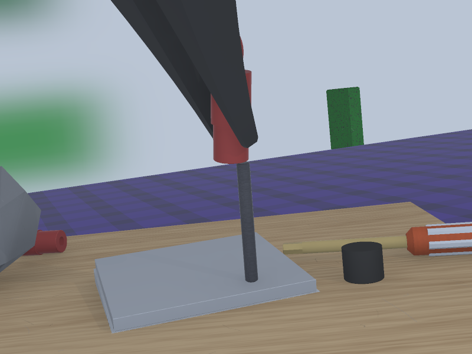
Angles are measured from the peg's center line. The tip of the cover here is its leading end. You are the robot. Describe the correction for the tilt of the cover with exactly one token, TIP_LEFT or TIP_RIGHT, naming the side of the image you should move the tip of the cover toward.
TIP_RIGHT

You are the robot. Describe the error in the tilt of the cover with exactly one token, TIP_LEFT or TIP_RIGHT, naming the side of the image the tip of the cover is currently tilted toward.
TIP_LEFT

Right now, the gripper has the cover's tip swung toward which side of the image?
Left

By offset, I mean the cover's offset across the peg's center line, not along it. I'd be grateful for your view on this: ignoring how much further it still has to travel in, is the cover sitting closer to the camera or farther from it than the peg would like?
closer

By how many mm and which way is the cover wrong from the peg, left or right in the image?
5 mm left

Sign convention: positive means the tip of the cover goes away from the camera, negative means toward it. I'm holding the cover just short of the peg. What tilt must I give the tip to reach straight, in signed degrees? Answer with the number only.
-4.5

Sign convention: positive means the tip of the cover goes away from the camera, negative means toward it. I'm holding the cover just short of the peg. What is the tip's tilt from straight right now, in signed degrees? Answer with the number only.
4.5

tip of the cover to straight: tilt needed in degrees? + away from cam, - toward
-4.5°
